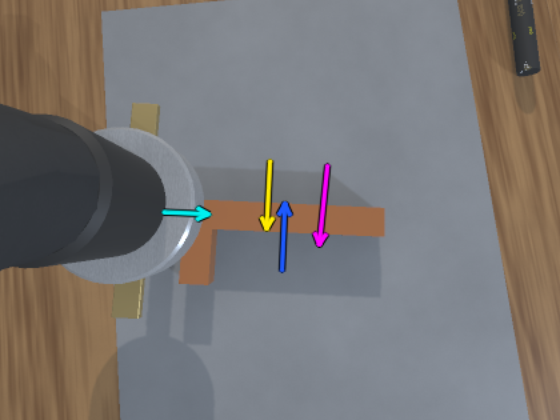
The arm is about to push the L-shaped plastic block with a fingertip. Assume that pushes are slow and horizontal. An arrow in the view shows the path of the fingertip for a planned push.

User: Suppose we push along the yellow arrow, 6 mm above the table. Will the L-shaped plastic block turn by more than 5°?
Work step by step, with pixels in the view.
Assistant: The push goes from [270, 161] to [266, 228].
In the view, it goes mostly down.
The center of mass is at [266, 226].
The push's line passes through the center of mass.
Pushing down, through the center of mass, slides it with almost no turn.
Answer: No.
